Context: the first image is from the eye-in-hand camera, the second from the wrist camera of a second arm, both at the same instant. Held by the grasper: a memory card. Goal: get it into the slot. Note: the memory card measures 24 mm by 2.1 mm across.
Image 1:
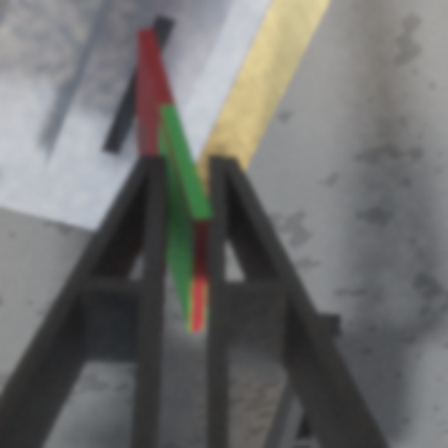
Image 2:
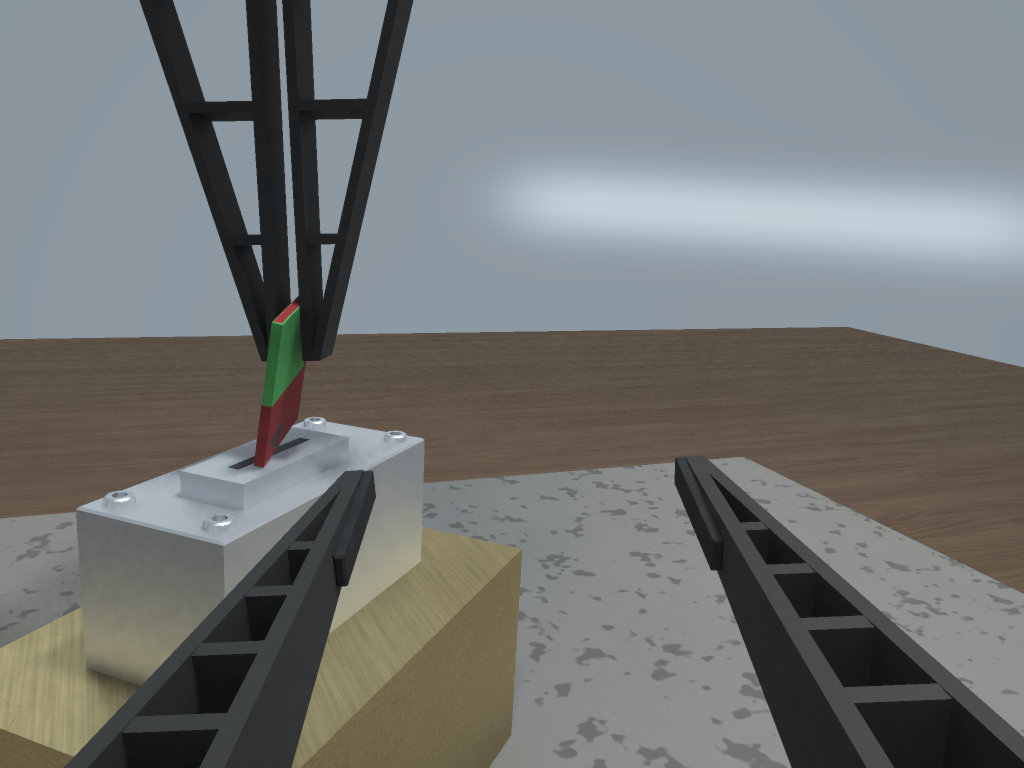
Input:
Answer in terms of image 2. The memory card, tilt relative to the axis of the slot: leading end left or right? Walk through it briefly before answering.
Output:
Leading end at [276, 441]
30 mm back along its center line: [294, 313]
If it were straight, that would be at [275, 303]
The difference has a component of 18.3 px right
At about 5.01 px/mm, that's 18.3 / 5.01 = 3.7 mm
Its back end leans asin(3.7 / 30) = 7° that way, so its leading end points left
So: Left

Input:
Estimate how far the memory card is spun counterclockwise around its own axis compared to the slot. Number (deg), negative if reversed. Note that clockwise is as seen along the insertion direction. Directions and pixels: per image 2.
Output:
20

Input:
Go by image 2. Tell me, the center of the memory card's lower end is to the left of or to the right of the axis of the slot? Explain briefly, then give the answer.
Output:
Leading end at [276, 441], slot at [271, 452]
Gap along the axis ≈ 2.3 mm
Pushed straight in, it lands at [276, 451]
Its miss has a component of 6.0 px right
Scale that way ≈ 4.78 px/mm
Offset = 6.0 / 4.78 = 1.3 mm
So: Right

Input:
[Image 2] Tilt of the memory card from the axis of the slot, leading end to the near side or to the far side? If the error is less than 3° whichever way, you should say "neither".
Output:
Far side

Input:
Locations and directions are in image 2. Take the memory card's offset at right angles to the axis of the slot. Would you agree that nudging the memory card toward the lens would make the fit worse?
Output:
No

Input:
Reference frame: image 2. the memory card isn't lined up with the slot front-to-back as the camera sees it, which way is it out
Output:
back, away from the camera
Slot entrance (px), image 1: [136, 88]
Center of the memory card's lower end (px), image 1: [144, 91]
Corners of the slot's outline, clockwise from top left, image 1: [156, 14], [177, 20], [118, 156], [99, 151]
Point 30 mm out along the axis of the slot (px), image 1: [141, 235]
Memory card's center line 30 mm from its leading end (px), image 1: [195, 265]
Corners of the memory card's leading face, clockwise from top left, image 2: [288, 416], [297, 418], [263, 468], [253, 466]
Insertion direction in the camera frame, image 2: [-0.05, 0.97, 0.22]
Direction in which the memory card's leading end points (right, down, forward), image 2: [-0.23, 0.89, 0.39]
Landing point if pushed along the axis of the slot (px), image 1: [143, 81]

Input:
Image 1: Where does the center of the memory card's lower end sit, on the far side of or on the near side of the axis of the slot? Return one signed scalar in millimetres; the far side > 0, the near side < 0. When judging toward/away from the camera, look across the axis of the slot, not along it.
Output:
-1.1

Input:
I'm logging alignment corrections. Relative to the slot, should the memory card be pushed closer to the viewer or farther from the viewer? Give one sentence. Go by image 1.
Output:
It should be pushed farther from the viewer.

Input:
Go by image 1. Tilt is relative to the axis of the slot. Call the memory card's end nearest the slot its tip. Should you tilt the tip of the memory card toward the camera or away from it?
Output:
away

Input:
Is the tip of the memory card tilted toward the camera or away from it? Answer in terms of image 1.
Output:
toward
